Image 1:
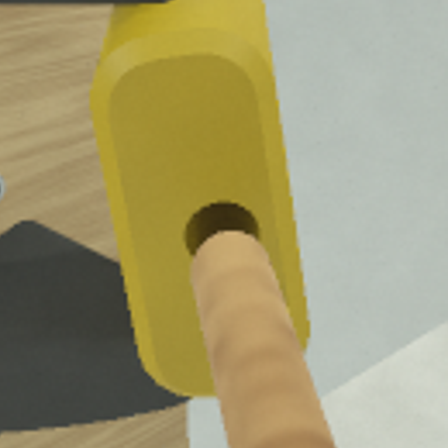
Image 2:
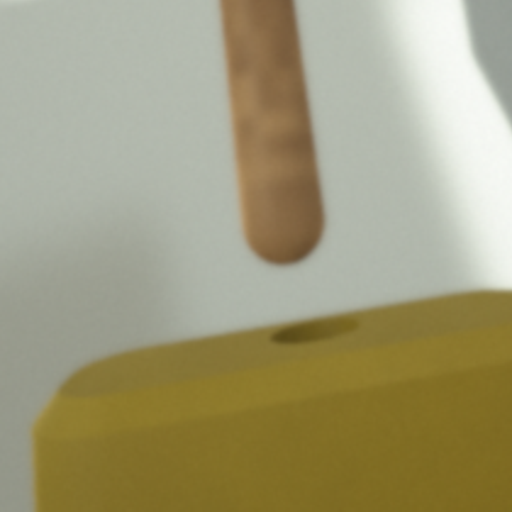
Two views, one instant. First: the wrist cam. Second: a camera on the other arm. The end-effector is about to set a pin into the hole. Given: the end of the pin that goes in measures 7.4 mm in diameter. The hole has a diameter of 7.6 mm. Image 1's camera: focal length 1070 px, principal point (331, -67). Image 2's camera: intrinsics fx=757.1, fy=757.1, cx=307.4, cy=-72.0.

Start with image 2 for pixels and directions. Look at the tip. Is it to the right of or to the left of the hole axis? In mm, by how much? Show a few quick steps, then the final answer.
Tip at (288, 264), hole at (315, 330)
Gap along the axis ≈ 5.2 mm
Pushed straight in, it lands at (297, 332)
Its miss has a component of 17.7 px to the left
Scale that way ≈ 12.12 px/mm
Offset = 17.7 / 12.12 = 1.5 mm
Final answer: 1.5 mm left
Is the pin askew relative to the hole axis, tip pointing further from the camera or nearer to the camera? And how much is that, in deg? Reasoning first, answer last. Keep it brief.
If it were straight, the pin would be seen about 83° from end-on
It's seen about 91° from end-on
Its rear end leans 91 - 83 = 8° further from the camera, so its tip points nearer to the camera
Final answer: 8° nearer
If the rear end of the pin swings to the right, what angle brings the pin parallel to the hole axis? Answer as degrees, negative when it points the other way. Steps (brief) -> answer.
Tip at (288, 264)
20 mm back along its center line: (261, 39)
If it were straight, that would be at (257, 32)
The difference has a component of 2.7 px to the right
At about 10.63 px/mm, that's 2.7 / 10.63 = 0.3 mm
Its rear end leans asin(0.3 / 20) = 1° that way, so its tip points to the left
Final answer: -1
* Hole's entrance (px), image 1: (222, 235)
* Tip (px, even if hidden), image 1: (225, 251)
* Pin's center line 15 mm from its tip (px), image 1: (253, 348)
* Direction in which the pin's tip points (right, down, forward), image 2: [0.14, 0.90, -0.42]
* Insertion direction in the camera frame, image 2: [0.15, 0.95, -0.29]
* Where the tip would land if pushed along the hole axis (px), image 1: (224, 222)
